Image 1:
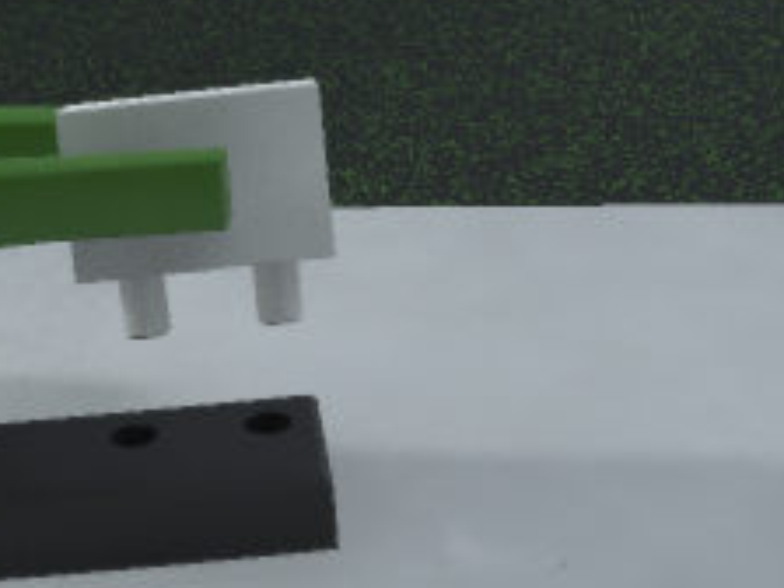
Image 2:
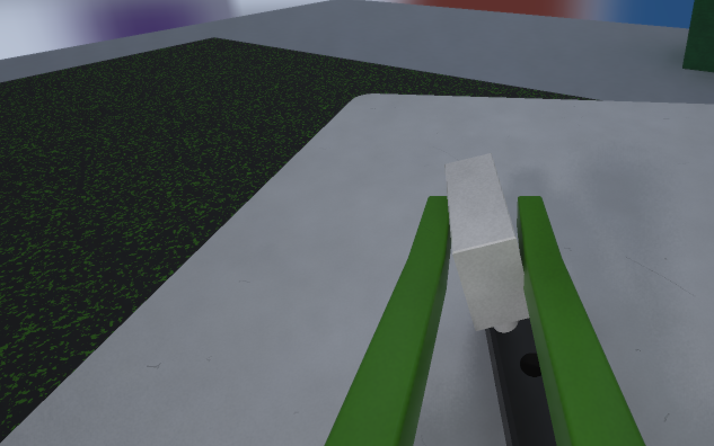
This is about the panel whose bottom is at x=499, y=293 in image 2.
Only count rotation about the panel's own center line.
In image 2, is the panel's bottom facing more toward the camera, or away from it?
Away
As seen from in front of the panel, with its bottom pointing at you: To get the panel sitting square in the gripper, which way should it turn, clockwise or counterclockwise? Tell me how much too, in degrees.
Counterclockwise, 7 deg
